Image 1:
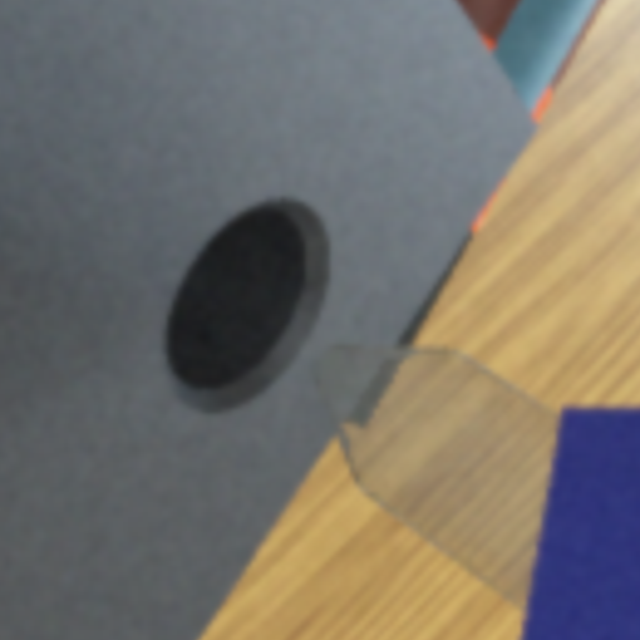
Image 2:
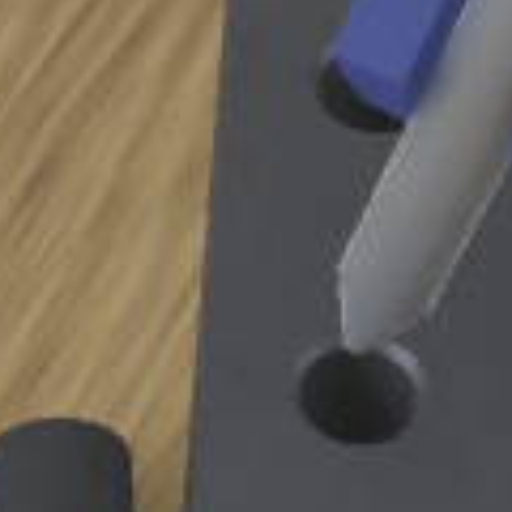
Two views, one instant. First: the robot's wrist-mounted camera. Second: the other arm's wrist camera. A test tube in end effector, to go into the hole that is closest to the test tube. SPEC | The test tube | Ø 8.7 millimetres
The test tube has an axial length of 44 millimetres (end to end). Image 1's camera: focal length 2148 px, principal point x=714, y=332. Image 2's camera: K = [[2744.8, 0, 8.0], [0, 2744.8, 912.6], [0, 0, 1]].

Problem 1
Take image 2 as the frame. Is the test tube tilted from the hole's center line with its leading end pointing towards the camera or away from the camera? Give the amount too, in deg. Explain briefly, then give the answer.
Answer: If it were straight, the test tube would be seen about 38° from end-on
It's seen about 47° from end-on
Its tail end leans 47 - 38 = 9° away from the camera, so its leading end points towards the camera
So: 9° towards
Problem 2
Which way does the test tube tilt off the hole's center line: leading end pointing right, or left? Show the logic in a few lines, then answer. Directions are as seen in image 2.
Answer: Leading end at x=355, y=345
30 mm back along its center line: x=486, y=89
If it were straight, that would be at x=409, y=108
The difference has a component of 70.4 px right
At about 12.86 px/mm, that's 70.4 / 12.86 = 5.5 mm
Its tail end leans asin(5.5 / 30) = 11° that way, so its leading end points left
So: left
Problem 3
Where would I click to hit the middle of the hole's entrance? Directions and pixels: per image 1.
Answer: x=250, y=306
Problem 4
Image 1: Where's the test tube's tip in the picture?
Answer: x=329, y=364
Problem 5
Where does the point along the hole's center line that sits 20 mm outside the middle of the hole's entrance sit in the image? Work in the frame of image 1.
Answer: x=546, y=464
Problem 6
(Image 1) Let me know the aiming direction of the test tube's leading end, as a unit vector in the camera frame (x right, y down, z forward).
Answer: [-0.69, -0.40, 0.60]
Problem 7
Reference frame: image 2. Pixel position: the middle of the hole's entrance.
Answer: x=359, y=389
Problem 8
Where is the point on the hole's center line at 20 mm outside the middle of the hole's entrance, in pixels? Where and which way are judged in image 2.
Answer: x=393, y=244
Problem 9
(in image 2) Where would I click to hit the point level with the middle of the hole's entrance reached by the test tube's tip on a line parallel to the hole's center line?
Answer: x=347, y=382
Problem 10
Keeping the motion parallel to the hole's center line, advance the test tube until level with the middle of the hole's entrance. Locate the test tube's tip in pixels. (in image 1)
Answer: x=254, y=323
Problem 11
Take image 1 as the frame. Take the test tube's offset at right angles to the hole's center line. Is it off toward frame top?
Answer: No
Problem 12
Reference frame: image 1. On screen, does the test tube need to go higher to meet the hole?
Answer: Yes
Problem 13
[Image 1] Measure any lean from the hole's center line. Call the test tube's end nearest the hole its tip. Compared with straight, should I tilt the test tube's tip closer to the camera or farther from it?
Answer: Closer to the camera.
